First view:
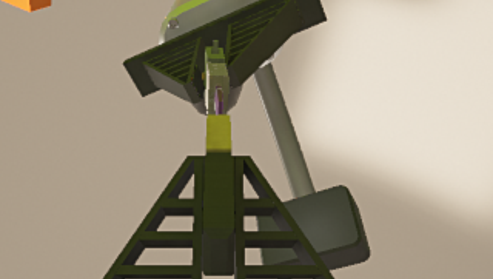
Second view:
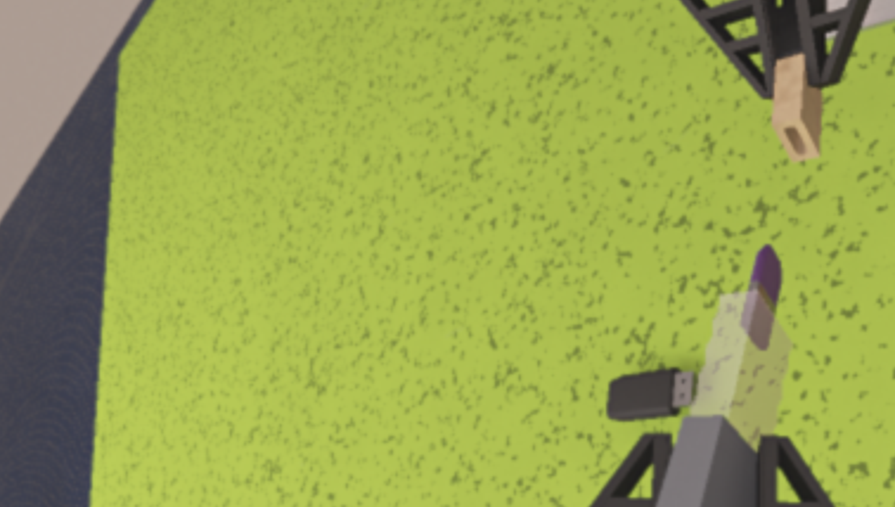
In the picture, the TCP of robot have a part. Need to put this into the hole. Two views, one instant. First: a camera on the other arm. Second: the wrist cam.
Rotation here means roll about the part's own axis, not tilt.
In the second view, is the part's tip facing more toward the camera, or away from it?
Away

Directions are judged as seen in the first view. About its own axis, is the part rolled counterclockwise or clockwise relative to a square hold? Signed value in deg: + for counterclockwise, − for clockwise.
-27

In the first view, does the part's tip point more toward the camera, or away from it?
Toward
